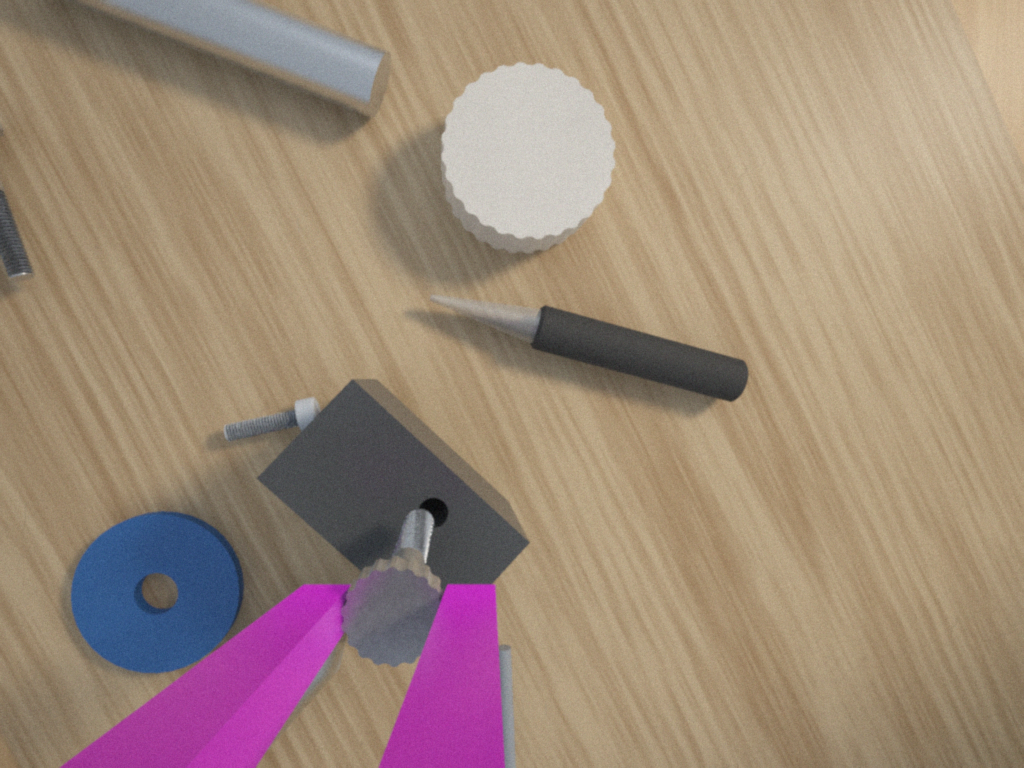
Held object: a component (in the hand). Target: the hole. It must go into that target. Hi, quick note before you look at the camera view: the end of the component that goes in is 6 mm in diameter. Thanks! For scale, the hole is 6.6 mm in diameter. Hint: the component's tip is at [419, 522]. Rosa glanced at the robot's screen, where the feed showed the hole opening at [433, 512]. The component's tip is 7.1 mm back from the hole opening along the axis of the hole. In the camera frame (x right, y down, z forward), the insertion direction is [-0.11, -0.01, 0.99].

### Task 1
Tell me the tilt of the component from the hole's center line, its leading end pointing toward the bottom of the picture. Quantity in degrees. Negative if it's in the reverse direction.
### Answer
-5
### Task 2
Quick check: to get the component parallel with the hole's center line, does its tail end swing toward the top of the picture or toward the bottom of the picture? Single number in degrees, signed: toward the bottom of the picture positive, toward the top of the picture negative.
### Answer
-5
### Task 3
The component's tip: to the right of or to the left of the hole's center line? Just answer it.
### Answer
Left
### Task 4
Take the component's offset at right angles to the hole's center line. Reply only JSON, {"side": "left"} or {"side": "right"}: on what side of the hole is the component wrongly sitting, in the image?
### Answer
{"side": "left"}
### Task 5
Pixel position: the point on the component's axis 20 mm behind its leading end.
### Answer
[409, 556]
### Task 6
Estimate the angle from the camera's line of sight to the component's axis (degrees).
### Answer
18
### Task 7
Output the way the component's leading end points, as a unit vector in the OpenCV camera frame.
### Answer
[-0.07, -0.09, 0.99]
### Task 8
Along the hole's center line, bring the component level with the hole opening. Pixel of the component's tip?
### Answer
[420, 515]
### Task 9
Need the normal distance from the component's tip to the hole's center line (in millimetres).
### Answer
2.7
